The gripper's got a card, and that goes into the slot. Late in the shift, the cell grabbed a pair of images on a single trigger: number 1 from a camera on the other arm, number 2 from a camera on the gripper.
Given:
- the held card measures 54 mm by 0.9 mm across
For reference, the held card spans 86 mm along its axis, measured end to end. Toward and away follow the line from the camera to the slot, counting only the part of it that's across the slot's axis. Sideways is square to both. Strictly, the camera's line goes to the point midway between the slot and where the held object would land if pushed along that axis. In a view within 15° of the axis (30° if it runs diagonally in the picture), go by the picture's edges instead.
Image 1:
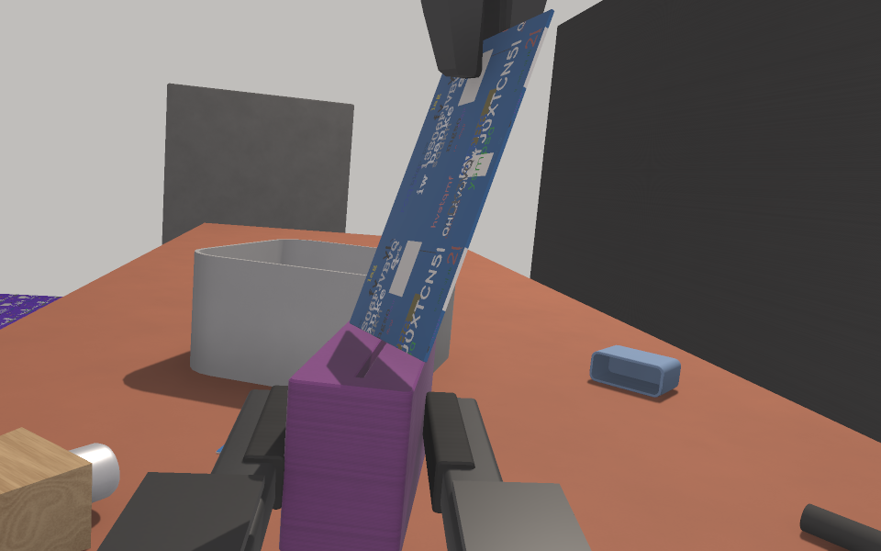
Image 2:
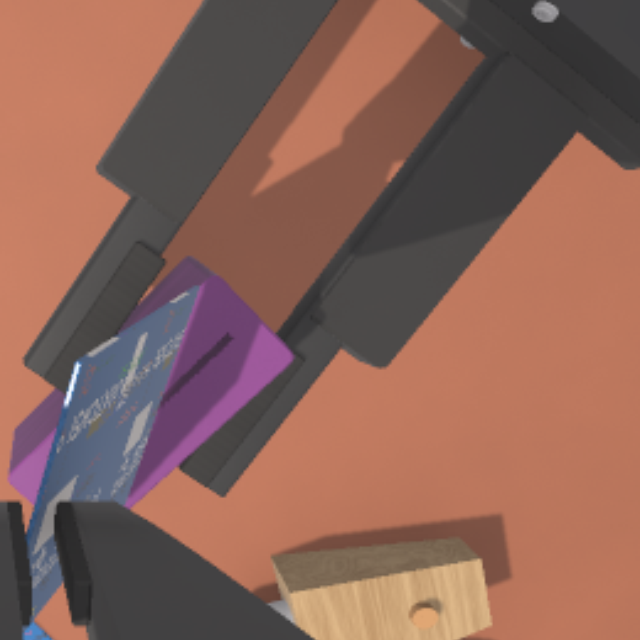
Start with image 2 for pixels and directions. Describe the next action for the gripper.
Swing the card's back end 17° right and 8° away from the camera, pivoting on its tip. Roll it 29° clockwise, as seen from its back end. Shift the card 5.4 mm left and 4.2 mm away from the camera. Then guide it straight in.

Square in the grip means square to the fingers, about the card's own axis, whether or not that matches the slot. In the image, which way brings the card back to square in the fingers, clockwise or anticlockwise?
anticlockwise

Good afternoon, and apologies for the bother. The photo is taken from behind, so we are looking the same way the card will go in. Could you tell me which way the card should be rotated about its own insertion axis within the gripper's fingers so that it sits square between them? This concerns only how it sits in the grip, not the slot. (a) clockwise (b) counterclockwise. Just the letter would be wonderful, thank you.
b

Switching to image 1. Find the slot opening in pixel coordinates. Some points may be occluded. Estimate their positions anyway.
(379, 347)

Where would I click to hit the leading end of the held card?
(382, 340)

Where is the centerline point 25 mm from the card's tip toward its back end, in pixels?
(415, 249)

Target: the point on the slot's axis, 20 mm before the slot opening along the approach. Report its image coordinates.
(384, 274)

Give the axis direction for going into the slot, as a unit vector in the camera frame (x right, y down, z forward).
[-0.09, 0.99, 0.14]

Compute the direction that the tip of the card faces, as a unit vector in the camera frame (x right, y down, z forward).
[-0.34, 0.94, -0.07]

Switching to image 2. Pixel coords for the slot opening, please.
(141, 420)

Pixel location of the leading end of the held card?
(159, 400)

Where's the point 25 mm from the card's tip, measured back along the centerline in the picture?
(132, 427)

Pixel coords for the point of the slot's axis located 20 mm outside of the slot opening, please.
(150, 445)

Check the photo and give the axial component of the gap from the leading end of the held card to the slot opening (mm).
3.8 mm

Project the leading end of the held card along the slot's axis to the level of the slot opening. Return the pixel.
(157, 396)

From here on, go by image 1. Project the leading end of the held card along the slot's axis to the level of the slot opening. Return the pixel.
(381, 354)
